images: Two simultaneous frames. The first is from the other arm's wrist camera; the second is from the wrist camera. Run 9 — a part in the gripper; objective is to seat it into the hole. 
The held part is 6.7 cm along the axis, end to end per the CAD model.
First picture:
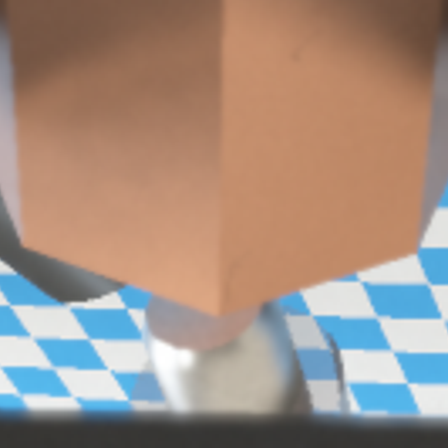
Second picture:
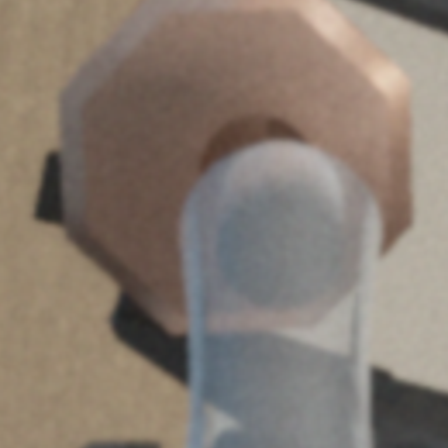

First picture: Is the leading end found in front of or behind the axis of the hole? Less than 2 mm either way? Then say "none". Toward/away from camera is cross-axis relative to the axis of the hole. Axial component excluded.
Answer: none
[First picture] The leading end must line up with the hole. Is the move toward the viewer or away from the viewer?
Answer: away
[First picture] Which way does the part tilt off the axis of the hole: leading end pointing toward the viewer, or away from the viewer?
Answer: away
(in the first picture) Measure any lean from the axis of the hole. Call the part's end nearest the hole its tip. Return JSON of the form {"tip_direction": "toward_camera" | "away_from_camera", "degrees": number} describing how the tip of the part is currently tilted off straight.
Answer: {"tip_direction": "away_from_camera", "degrees": 4}
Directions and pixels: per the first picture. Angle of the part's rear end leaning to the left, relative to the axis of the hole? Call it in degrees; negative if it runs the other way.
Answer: -15
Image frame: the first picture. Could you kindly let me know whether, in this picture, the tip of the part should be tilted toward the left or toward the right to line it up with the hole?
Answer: The tip should be tilted toward the right.
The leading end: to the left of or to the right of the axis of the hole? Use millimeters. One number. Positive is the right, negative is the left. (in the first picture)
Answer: -1
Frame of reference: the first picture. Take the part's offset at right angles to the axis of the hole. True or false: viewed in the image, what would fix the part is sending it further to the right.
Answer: True
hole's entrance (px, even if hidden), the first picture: [222, 153]
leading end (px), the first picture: [204, 302]
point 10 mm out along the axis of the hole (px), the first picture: [220, 260]
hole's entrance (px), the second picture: [258, 172]
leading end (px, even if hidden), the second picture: [281, 189]
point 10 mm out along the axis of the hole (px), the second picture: [260, 190]
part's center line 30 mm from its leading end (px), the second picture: [279, 376]
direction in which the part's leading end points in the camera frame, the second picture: [0.01, -0.42, 0.91]
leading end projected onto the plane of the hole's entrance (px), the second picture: [277, 166]
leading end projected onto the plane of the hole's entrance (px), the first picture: [206, 169]
